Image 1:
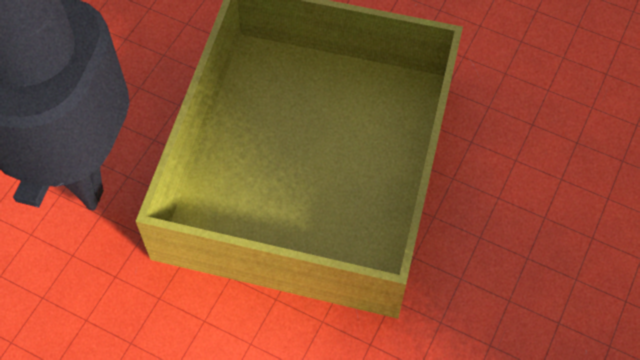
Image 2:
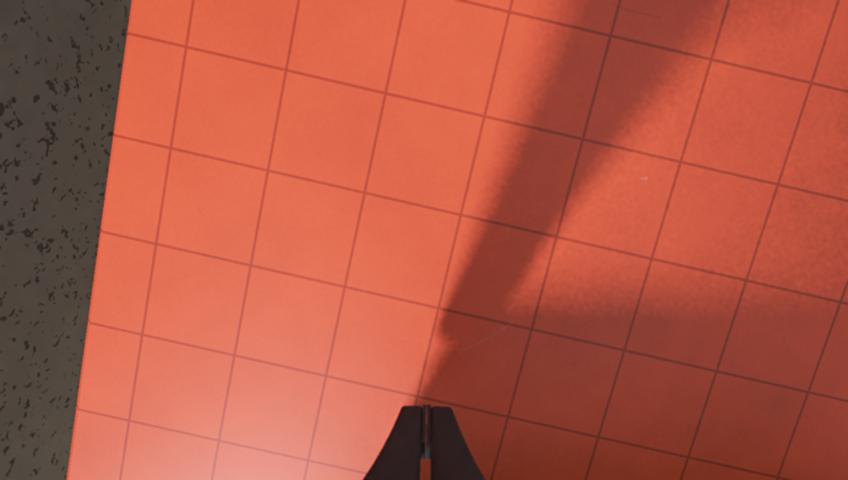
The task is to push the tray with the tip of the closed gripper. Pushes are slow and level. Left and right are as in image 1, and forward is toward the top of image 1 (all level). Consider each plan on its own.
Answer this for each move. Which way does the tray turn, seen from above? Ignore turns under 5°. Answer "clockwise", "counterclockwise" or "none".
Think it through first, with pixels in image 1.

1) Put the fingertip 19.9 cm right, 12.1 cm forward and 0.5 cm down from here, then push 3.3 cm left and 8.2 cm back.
Center of mass: (310, 148)
Path: (439, 34) to (391, 146)
Looking along the push, its line passes 4.1 cm left of the center of mass.
Pushing on the left turns it clockwise.
Answer: clockwise

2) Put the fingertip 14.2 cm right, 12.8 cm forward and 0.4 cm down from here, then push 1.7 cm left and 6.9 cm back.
Center of mass: (310, 148)
Path: (347, 24) to (320, 116)
Looking along the push, its line passes 0.1 cm right of the center of mass.
That leaves almost no lever to turn it.
Answer: none

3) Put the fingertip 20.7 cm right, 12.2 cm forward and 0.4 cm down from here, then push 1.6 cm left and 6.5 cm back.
Center of mass: (310, 148)
Path: (452, 32) to (432, 119)
Looking along the push, its line passes 6.4 cm left of the center of mass.
Pushing on the left turns it clockwise.
Answer: clockwise
